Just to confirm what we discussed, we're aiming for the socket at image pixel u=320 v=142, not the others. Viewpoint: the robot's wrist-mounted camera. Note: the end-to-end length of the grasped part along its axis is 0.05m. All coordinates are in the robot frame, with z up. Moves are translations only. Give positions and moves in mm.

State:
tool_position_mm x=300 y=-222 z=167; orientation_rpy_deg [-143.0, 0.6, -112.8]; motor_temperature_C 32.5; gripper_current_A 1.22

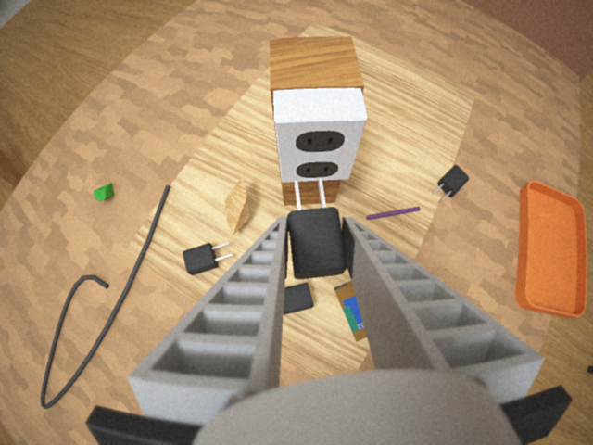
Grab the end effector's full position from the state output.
x=300 y=-222 z=167
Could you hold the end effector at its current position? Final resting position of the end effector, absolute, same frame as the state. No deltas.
x=300 y=-222 z=167
